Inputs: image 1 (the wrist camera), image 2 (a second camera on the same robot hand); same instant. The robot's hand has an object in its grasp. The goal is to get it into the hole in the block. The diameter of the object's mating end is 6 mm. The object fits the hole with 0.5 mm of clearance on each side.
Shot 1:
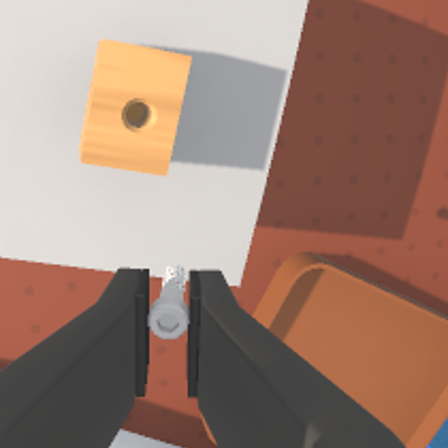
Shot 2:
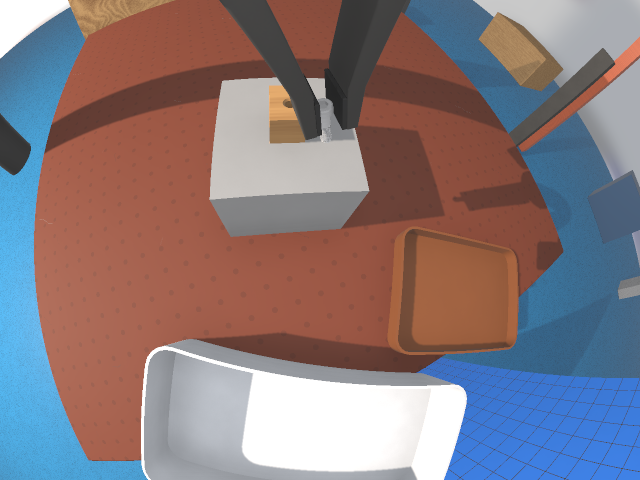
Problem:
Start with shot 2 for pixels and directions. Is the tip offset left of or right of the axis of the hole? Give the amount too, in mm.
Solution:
25 mm right
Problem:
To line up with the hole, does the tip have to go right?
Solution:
No
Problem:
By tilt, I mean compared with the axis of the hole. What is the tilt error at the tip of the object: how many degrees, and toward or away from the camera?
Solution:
6° away from the camera
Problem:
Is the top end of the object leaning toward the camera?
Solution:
Yes
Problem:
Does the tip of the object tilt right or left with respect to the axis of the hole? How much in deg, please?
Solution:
13° right
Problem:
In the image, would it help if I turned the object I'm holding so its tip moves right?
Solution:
No
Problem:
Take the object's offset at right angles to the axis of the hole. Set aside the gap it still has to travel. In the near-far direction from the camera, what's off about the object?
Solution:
It's too near the camera.
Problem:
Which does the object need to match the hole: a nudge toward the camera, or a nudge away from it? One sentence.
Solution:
It needs a nudge away from the camera.
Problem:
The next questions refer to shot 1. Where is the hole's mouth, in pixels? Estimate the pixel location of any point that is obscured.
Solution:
(139, 115)
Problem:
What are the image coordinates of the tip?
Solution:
(175, 273)
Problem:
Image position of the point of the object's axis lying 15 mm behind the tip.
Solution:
(171, 297)
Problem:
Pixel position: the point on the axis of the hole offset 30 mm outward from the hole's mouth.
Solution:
(157, 130)
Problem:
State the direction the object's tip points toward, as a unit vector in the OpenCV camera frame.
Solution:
[0.04, -0.36, 0.93]
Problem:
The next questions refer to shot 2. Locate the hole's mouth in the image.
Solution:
(290, 103)
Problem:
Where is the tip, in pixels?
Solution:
(326, 138)
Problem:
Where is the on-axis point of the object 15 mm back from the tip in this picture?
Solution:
(324, 122)
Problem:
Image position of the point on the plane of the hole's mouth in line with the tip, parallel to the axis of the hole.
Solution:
(322, 150)
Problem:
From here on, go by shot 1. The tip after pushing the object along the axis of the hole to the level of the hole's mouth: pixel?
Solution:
(167, 259)
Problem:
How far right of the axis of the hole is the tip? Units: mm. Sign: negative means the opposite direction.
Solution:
7
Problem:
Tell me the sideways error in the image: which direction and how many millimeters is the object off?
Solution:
Right, 7 mm
